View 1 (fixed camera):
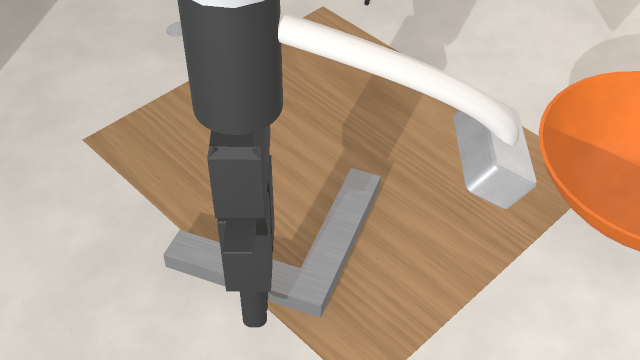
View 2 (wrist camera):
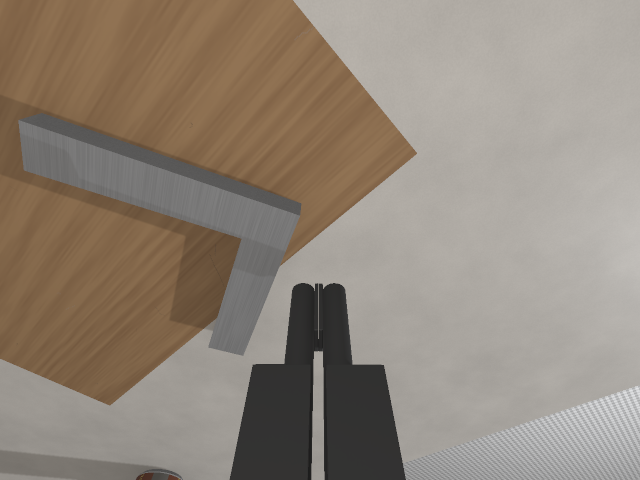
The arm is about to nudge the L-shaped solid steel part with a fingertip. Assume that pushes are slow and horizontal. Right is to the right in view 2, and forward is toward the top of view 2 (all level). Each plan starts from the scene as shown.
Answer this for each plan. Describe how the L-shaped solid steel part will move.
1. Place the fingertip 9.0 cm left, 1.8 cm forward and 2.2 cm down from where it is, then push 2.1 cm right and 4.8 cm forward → It slides, and turns clockwise by about 15° (seen from above).
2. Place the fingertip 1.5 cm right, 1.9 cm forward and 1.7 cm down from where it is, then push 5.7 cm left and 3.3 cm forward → It slides, and turns counterclockwise by about 25° (seen from above).
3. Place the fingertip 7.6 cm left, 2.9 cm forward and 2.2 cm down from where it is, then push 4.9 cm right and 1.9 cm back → It slides along with almost no turn.
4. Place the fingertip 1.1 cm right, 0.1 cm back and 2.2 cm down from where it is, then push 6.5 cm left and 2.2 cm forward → It slides along with almost no turn.
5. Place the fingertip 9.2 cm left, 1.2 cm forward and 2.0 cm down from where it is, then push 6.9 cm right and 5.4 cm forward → It slides, and turns clockwise by about 15° (seen from above).
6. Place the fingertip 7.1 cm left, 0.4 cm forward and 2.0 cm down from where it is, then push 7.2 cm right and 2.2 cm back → It slides, and turns counterclockwise by about 25° (seen from above).
